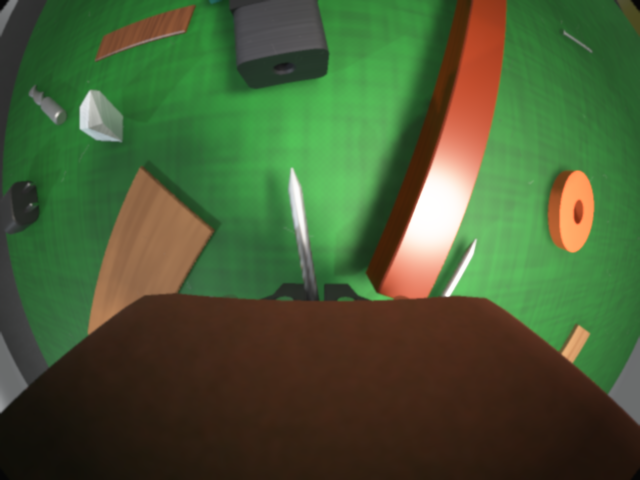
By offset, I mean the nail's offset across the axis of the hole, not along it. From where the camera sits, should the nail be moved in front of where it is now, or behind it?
behind
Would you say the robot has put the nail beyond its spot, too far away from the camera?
No
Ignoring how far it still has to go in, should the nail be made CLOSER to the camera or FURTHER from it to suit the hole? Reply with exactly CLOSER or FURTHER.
FURTHER
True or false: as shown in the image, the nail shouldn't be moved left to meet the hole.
True
